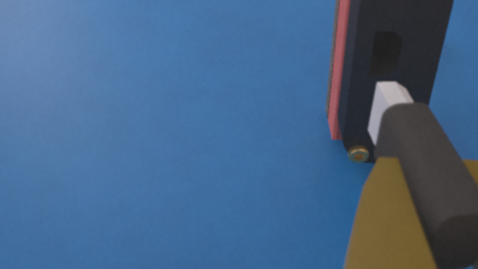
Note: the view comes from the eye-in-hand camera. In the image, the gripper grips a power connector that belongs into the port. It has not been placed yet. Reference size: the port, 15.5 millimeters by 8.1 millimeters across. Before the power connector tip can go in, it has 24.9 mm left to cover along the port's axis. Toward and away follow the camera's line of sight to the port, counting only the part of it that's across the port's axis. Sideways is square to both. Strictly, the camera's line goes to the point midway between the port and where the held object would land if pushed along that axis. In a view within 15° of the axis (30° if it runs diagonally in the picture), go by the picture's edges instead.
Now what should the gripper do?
Swing the power connector's back end 5° left, pivoting on its tip. Roll it 2° counterclockwise, as seen from its back end. Move the power connector 0.46 cm right and 0.45 cm farther from the camera. Then slide it straight in.
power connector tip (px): [386, 105]
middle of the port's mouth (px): [385, 53]
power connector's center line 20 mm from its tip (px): [416, 163]
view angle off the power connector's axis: 43°
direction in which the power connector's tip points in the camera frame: [-0.05, -0.54, 0.84]
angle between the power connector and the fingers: 6°
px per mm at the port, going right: 3.6
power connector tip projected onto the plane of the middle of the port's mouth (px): [365, 47]
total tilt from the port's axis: 5°
